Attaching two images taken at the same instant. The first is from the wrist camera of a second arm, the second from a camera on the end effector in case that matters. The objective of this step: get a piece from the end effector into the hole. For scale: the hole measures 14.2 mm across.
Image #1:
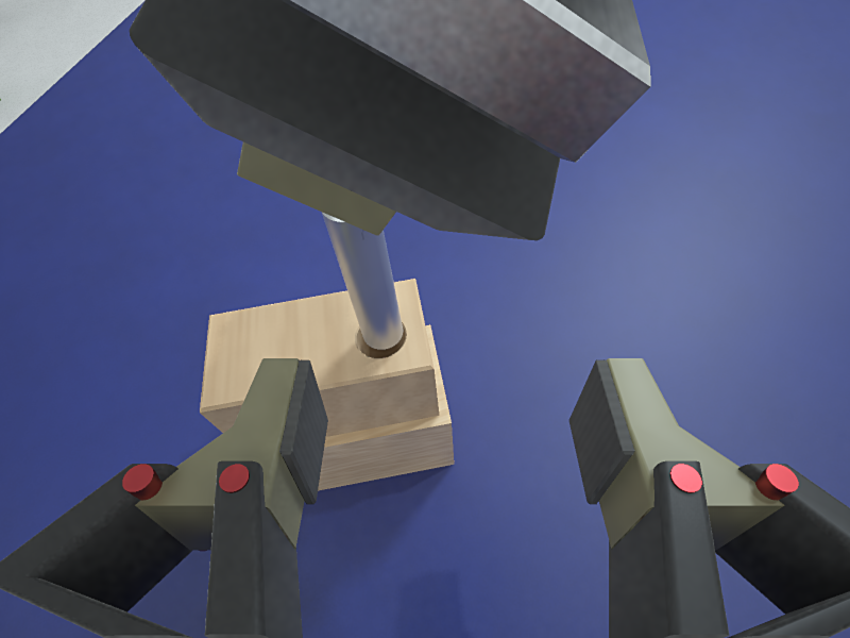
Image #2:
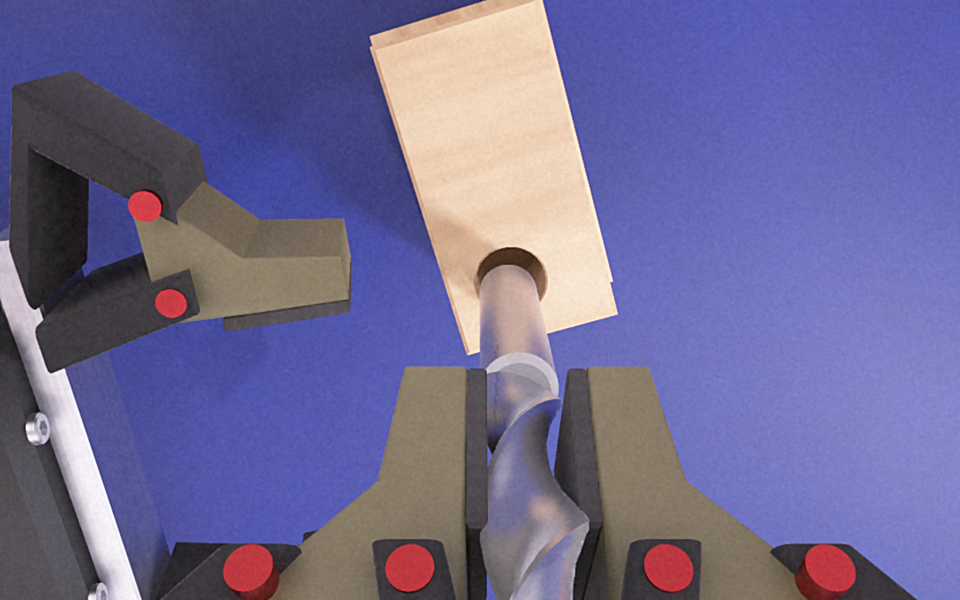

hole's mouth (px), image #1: (380, 336)
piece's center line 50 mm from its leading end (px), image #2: (519, 392)
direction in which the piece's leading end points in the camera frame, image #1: [0.07, 0.56, 0.83]
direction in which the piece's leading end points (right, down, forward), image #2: [0.00, -0.30, 0.95]
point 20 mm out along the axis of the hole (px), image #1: (368, 293)
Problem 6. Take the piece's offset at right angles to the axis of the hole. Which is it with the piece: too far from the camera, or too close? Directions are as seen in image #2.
Too far from the camera, 1.2 mm.
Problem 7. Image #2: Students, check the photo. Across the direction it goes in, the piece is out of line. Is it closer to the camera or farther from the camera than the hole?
Farther
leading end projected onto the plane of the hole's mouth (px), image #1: (384, 338)
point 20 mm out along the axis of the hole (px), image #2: (514, 312)
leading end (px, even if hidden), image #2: (507, 290)
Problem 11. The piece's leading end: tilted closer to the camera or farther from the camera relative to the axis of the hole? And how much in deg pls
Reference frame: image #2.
0 deg
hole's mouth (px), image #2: (510, 281)
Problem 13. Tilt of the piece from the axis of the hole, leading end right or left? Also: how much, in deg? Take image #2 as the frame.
0 deg
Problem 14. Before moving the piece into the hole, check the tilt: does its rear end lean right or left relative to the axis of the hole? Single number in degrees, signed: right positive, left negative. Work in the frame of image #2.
0
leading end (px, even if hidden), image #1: (383, 334)
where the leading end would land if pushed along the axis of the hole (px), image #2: (507, 287)
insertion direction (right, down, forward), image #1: [0.07, 0.56, 0.83]
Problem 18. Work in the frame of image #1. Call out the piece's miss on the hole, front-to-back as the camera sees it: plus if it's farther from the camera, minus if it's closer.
-1.1 mm
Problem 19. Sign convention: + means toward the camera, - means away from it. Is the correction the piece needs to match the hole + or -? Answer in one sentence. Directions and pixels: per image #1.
The correction is -.
